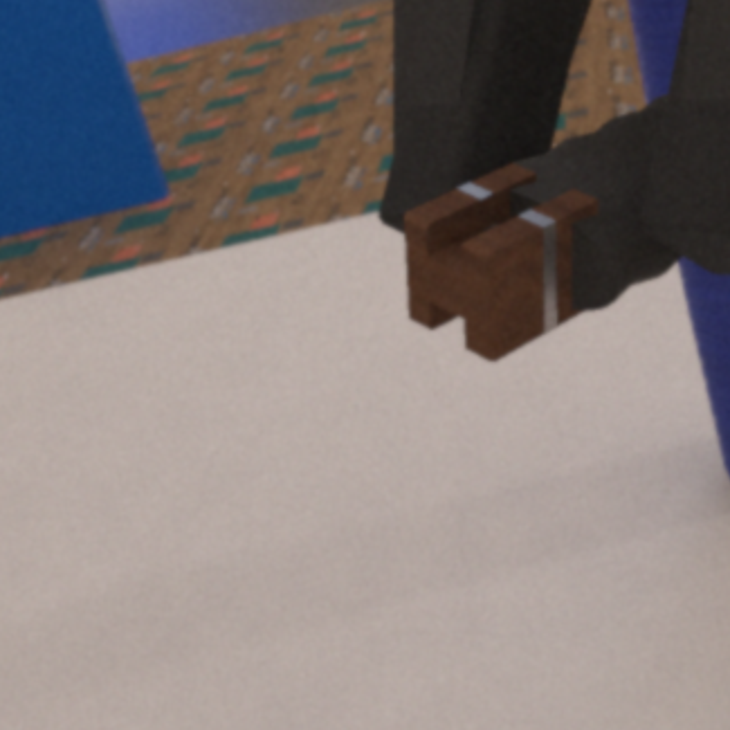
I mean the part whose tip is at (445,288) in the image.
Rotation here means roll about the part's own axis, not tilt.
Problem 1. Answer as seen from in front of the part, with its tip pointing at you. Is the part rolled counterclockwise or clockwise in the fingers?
Clockwise
